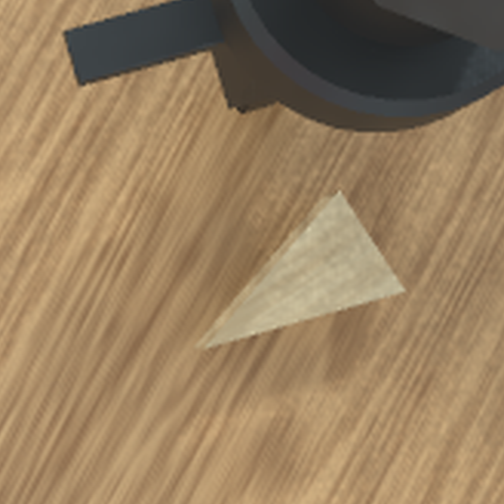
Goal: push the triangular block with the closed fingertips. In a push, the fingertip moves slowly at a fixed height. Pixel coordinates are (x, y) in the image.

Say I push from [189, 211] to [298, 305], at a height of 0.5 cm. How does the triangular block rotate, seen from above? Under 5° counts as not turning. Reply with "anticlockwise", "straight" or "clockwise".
anticlockwise
